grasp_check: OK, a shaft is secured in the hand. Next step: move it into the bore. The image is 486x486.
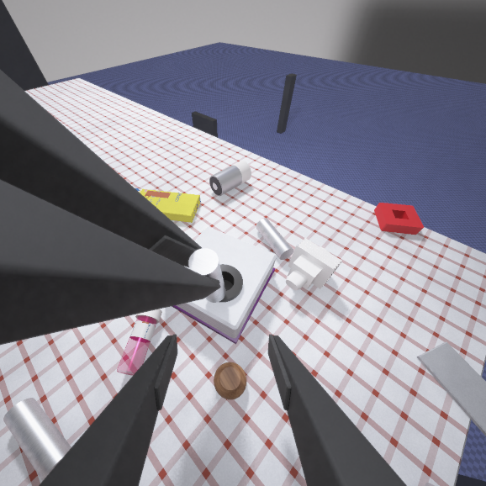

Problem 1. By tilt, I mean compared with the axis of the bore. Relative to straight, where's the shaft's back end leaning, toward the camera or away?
It's leaning toward the camera.
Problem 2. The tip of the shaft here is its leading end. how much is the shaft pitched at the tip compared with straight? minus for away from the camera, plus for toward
-7°
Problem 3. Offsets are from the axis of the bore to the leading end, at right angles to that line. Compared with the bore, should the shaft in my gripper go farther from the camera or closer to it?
It should go farther from the camera.
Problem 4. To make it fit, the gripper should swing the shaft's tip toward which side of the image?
Left
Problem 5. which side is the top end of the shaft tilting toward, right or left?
left
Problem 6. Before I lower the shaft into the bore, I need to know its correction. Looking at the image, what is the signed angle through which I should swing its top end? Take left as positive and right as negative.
-5°
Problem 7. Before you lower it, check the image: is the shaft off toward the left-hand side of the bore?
Yes
